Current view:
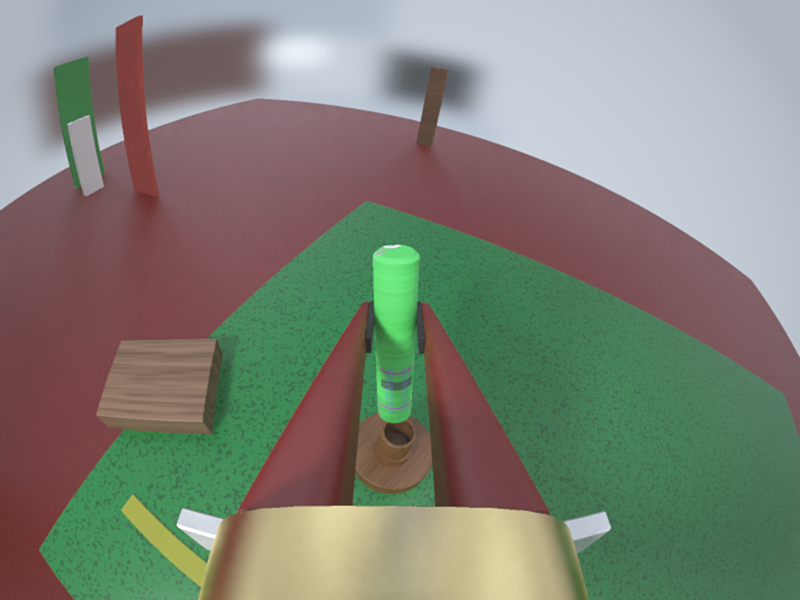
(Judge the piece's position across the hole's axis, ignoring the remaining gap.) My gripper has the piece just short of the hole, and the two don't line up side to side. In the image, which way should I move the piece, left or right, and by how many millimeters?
Right, 7.0 mm
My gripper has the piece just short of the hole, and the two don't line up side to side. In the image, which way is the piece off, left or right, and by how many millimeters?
Left, 7.0 mm
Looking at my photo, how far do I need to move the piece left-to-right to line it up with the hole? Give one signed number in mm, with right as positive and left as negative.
+7.0 mm
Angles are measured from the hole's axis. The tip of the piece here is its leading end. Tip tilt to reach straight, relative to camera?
10° away from the camera.
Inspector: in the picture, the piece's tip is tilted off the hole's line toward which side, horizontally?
Right
